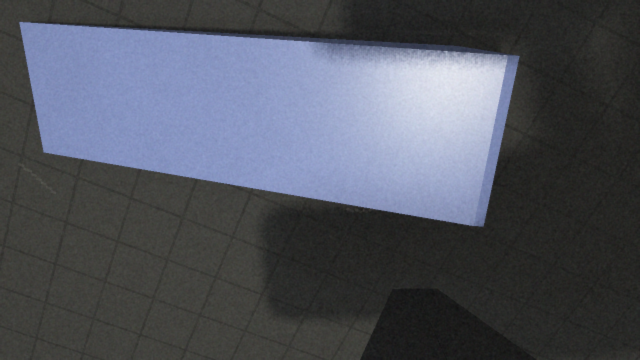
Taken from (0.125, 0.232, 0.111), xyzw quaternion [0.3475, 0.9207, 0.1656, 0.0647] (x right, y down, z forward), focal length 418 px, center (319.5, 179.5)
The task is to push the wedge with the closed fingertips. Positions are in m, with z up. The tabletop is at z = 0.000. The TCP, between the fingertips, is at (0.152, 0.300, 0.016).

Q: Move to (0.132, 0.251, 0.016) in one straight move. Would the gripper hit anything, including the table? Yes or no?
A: Yes

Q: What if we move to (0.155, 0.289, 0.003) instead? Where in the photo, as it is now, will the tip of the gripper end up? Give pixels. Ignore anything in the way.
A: (371, 251)

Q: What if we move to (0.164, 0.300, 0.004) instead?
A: (372, 293)

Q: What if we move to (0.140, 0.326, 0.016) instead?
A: (502, 329)
